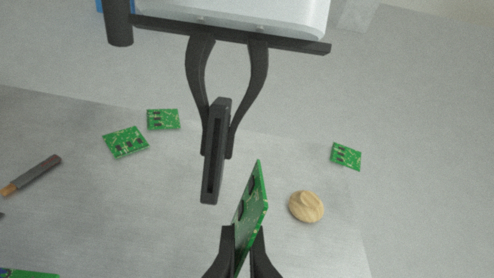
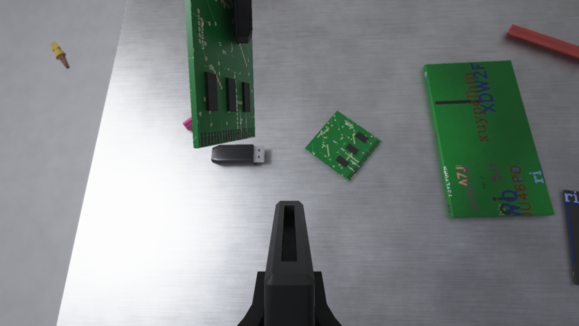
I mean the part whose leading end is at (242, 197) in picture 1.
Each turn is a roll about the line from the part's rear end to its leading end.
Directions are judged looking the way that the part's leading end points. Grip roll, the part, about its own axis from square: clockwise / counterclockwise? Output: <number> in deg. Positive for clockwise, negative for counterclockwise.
20
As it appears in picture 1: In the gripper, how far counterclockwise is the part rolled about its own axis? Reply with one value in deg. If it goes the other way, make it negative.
-20
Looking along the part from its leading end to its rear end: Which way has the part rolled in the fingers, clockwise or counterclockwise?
counterclockwise
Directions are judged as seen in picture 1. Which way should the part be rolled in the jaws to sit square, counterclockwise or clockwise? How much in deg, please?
counterclockwise, 20°
